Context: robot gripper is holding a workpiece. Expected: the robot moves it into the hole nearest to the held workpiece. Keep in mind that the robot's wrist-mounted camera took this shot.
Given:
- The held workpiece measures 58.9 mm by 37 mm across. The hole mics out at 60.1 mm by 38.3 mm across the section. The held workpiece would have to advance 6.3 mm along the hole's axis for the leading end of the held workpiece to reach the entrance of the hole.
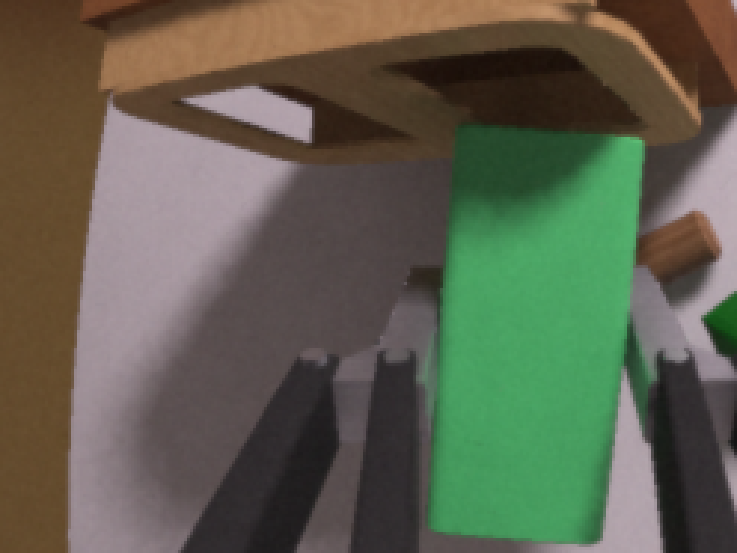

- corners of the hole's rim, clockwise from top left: (369, 71), (554, 47), (645, 129), (501, 138)
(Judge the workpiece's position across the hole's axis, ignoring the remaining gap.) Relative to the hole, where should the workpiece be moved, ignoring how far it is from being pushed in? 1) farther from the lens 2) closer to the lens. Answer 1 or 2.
2
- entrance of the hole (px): (522, 101)
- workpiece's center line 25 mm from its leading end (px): (536, 251)
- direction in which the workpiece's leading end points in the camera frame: [0.08, -0.99, -0.07]
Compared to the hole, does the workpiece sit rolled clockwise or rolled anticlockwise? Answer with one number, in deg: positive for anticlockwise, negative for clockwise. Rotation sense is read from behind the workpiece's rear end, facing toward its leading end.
-25
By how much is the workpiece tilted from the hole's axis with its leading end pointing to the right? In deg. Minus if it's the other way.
3
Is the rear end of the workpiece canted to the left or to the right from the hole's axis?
left
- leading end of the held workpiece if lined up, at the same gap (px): (521, 130)
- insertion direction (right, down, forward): [0.04, -1.00, 0.08]
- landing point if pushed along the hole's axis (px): (546, 114)
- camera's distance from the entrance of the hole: 17.3 cm
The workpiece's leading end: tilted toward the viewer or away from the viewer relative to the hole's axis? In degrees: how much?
8 degrees toward
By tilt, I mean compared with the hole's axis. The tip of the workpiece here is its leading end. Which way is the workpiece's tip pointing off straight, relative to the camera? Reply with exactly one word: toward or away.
toward
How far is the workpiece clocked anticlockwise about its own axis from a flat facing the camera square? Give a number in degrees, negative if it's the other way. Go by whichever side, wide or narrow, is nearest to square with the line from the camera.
-2
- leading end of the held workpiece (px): (545, 141)
